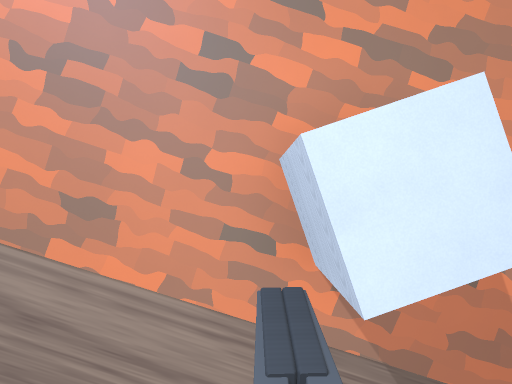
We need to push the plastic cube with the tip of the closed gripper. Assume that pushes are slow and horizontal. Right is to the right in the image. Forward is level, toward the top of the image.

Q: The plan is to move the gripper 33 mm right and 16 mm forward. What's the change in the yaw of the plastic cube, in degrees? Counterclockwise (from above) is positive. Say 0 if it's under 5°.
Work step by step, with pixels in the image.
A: The push goes from (281, 308) to (375, 260).
In the image, it goes mostly right.
The center of mass is at (376, 194). Projected to the push's height, it's at (414, 195).
The push's line passes below the center of mass.
Pushing right, below the center of mass, turns it counterclockwise.
Answer: 11

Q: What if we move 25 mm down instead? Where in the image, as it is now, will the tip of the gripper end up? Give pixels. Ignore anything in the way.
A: (274, 282)

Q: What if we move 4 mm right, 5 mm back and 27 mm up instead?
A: (308, 379)

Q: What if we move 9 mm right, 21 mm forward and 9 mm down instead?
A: (301, 243)
